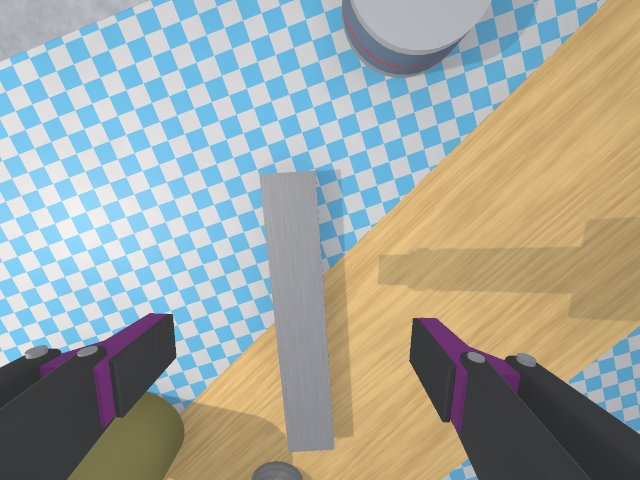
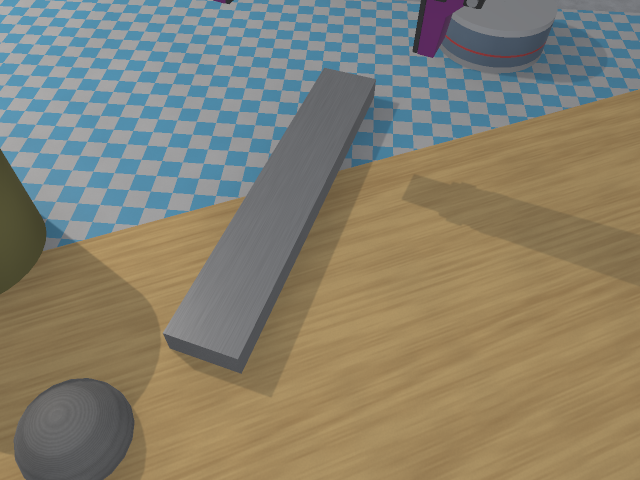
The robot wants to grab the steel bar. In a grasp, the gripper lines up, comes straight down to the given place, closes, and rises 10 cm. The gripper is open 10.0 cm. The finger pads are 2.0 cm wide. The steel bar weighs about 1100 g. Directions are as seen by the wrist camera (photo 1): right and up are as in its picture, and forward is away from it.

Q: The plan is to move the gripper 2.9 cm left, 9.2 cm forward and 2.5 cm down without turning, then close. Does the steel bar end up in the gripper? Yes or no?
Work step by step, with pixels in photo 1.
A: Open fingertips: [204, 323] and [332, 325]
Their height above the table: 1.2 cm
Way in: clear.
The fingers overlap it by 0.3 cm from their tips.
Width at the pads: 3.8 cm
Once gripped, the pads press on it head-on.
Weight: about 1100 g
Center of mass: [301, 320], 0.2 cm horizontally from the middle of where it's gripped
The pads can hold that.
Answer: Yes
